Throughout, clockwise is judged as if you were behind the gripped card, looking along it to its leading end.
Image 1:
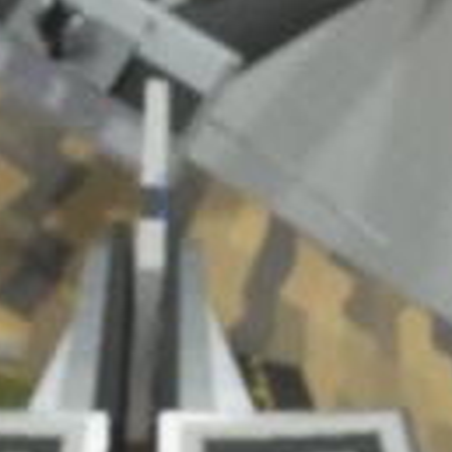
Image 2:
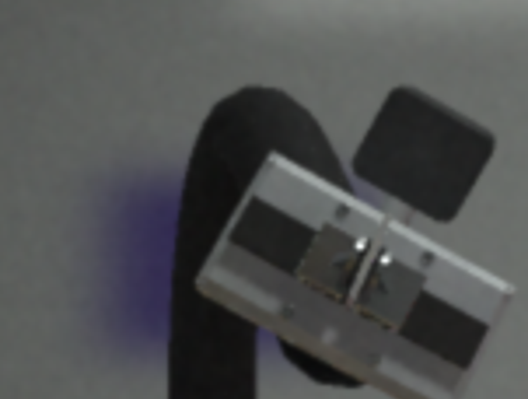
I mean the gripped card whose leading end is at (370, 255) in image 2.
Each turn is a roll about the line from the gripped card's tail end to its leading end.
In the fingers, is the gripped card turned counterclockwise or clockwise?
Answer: Clockwise
